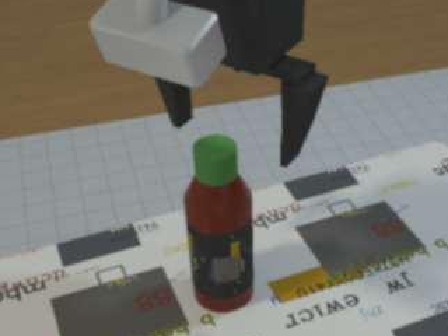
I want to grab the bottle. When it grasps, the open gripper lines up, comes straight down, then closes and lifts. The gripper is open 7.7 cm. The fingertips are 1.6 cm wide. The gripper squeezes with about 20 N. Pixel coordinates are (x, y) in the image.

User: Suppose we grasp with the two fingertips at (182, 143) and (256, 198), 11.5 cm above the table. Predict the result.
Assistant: It's held firmly, and lifts cleanly.
